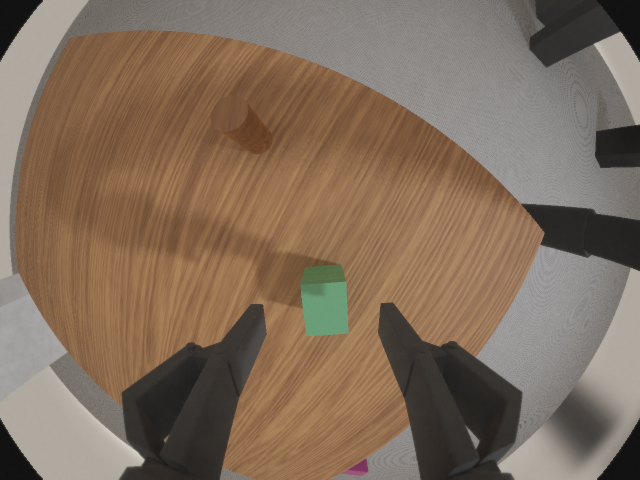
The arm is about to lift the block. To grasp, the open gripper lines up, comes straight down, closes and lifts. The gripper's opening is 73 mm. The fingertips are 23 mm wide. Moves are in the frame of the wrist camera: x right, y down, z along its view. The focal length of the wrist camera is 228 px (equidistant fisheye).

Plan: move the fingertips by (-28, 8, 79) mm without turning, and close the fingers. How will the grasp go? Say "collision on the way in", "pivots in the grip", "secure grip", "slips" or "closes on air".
collision on the way in

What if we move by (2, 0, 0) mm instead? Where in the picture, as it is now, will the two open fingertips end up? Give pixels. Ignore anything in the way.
(267, 320) and (381, 318)

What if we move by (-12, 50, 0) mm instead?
(254, 380) and (356, 383)
